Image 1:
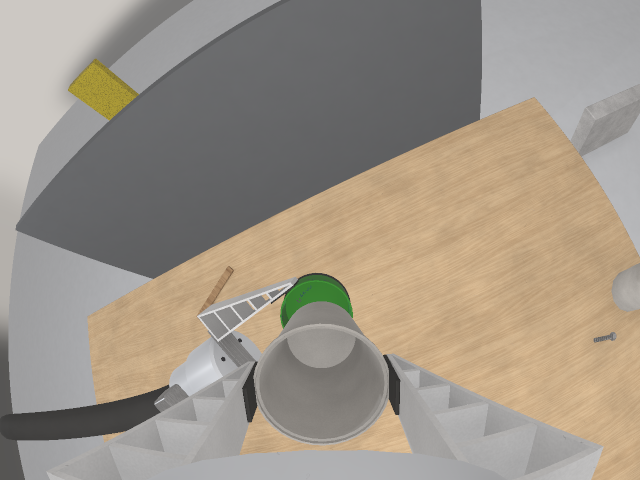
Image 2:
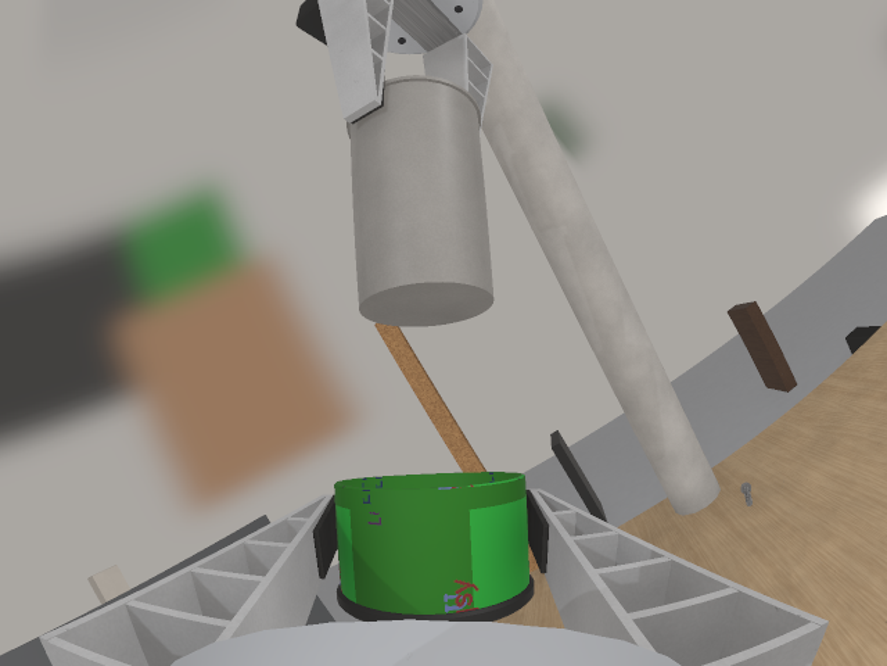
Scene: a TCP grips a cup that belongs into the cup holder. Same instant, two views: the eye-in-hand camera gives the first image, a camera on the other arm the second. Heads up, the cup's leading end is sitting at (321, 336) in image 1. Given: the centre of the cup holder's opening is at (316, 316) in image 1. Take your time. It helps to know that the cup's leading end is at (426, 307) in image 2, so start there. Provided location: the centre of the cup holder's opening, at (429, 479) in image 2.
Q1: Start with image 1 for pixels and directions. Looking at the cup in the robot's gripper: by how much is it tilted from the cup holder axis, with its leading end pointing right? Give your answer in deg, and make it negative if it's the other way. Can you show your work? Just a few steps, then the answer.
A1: Leading end at (321, 336)
50 mm back along its center line: (321, 360)
If it were straight, that would be at (321, 363)
The difference has a component of 0.1 px left
At about 1.83 px/mm, that's 0.1 / 1.83 = 0.1 mm
Its rear end leans asin(0.1 / 50) = 0° that way
Answer: 0
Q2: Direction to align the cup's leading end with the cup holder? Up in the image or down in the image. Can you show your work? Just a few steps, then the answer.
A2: Leading end at (321, 336), cup holder at (316, 316)
Gap along the axis ≈ 61.6 mm
Pushed straight in, it lands at (321, 314)
Its miss has a component of 1.5 px up in the image
Scale that way ≈ 1.09 px/mm
Offset = 1.5 / 1.09 = 1.4 mm
Answer: Down
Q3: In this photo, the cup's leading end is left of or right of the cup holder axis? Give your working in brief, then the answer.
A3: Leading end at (321, 336), cup holder at (316, 316)
Gap along the axis ≈ 61.6 mm
Pushed straight in, it lands at (321, 314)
Its miss has a component of 4.5 px right
Scale that way ≈ 1.14 px/mm
Offset = 4.5 / 1.14 = 3.9 mm
Answer: Right
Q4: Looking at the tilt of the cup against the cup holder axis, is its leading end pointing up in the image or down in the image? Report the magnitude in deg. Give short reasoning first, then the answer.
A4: Leading end at (321, 336)
50 mm back along its center line: (321, 360)
If it were straight, that would be at (321, 363)
The difference has a component of 3.3 px up in the image
At about 1.65 px/mm, that's 3.3 / 1.65 = 2.0 mm
Its rear end leans asin(2.0 / 50) = 2° that way, so its leading end points down in the image
Answer: Down, 2°
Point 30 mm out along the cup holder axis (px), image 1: (316, 325)
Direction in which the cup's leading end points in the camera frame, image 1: [0.00, 0.02, 1.00]
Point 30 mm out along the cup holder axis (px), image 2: (425, 392)
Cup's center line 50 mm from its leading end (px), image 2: (418, 192)
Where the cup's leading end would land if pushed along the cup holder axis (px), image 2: (434, 478)
